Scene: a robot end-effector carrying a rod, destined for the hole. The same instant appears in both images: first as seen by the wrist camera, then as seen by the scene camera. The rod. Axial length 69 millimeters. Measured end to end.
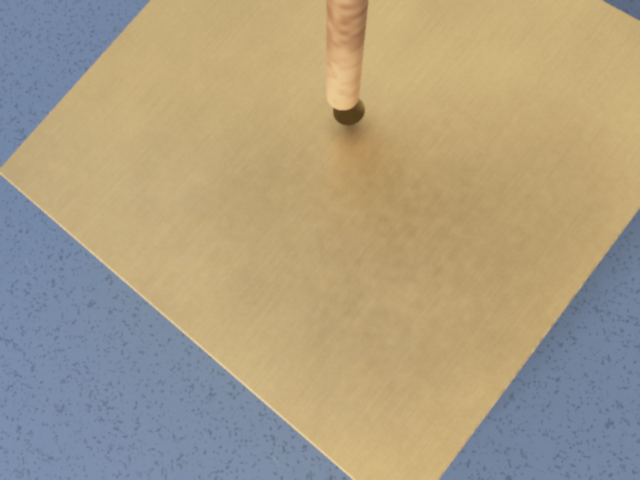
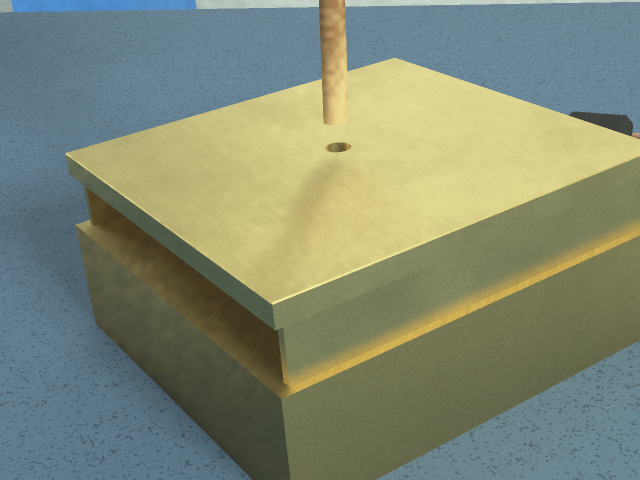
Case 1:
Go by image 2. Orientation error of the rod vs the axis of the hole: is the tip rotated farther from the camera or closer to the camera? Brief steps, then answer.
Tip at (336, 122)
30 mm back along its center line: (333, 30)
If it were straight, that would be at (329, 33)
The difference has a component of 3.4 px farther from the camera
At about 0.87 px/mm, that's 3.4 / 0.87 = 3.9 mm
Its tail end leans asin(3.9 / 30) = 7° that way, so its tip points closer to the camera
So: Closer
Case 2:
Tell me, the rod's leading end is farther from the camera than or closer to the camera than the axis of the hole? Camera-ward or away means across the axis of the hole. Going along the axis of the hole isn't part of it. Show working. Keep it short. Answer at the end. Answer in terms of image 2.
Image 2: tip at (336, 122), hole at (338, 147)
Image 1: tip at (342, 95), hole at (348, 110)
Let g be the gap along the axis, d the offset away from image 2's camera, and s the offset to the right in image 2
s ≈ 0.0 mm
In image 2 it looks 8.2 mm out along the axis: 0.93 g + 0.37 d = 8.2
In image 1 it looks -0.6 mm across the axis (right is positive): 0.99 d + 0.11 s = -0.6
Solving: g = 9.1 mm, d = -0.6 mm
So: Closer
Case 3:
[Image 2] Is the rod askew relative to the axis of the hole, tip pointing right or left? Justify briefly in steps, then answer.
Tip at (336, 122)
30 mm back along its center line: (333, 30)
If it were straight, that would be at (329, 33)
The difference has a component of 3.8 px right
At about 3.14 px/mm, that's 3.8 / 3.14 = 1.2 mm
Its tail end leans asin(1.2 / 30) = 2° that way, so its tip points left
So: Left
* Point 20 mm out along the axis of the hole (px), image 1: (340, 73)
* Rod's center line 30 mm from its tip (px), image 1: (346, 28)
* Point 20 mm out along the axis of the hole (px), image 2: (333, 90)
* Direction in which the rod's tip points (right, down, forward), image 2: [0.04, 0.94, 0.33]
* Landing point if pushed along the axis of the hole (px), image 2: (338, 147)
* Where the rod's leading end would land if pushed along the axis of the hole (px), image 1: (346, 111)
